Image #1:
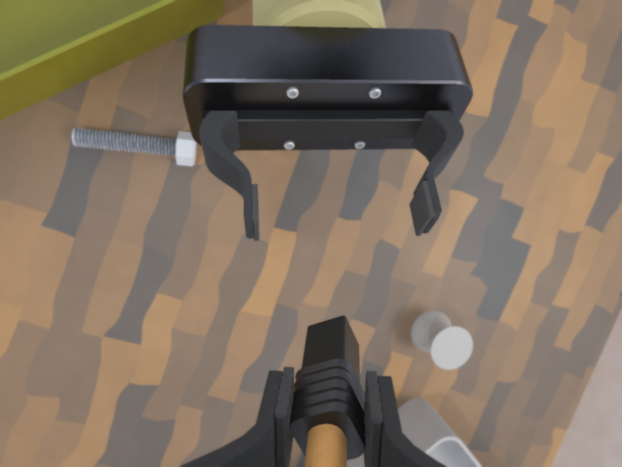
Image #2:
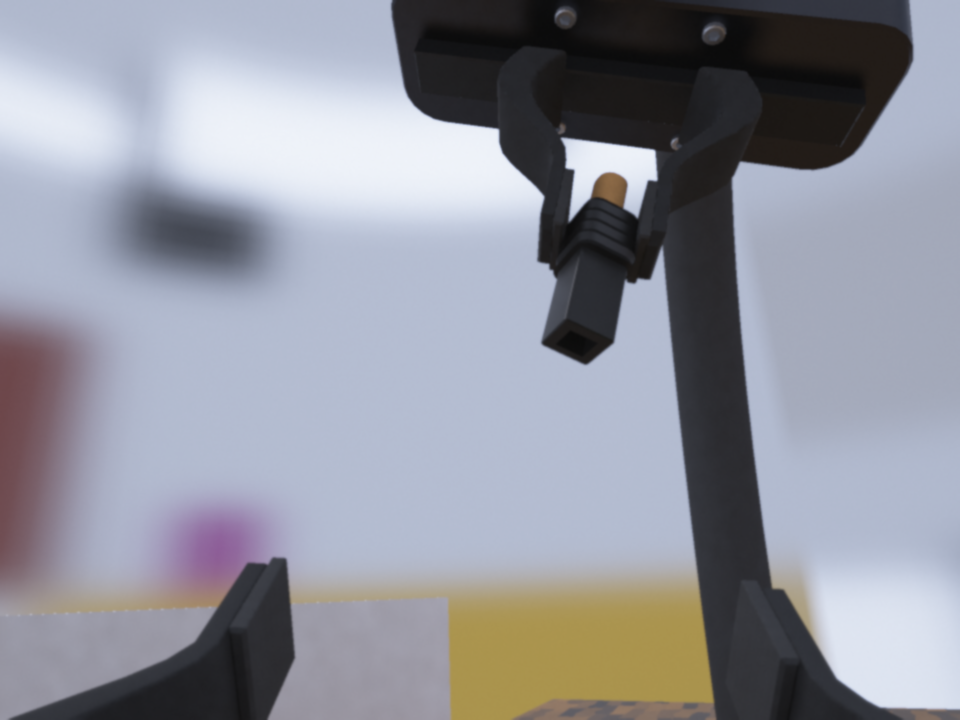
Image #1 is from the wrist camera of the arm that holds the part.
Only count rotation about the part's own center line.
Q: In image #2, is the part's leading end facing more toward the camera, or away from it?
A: Toward
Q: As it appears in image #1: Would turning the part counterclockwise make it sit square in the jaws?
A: No
